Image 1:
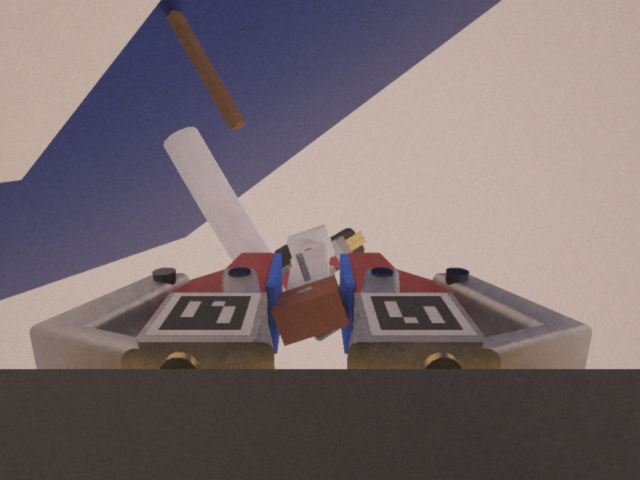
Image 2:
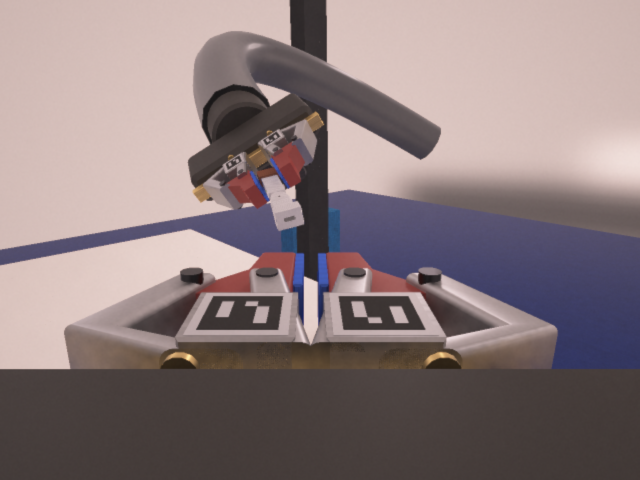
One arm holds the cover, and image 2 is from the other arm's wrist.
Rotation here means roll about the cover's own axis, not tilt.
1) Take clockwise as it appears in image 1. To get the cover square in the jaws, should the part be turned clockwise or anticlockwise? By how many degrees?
19° clockwise
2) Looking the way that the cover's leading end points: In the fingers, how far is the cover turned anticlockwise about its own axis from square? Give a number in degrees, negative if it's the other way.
19
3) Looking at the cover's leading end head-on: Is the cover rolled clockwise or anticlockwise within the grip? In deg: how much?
19° clockwise
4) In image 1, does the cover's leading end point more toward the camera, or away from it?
Away
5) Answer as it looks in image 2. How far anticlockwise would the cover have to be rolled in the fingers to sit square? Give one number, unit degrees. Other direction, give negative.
19
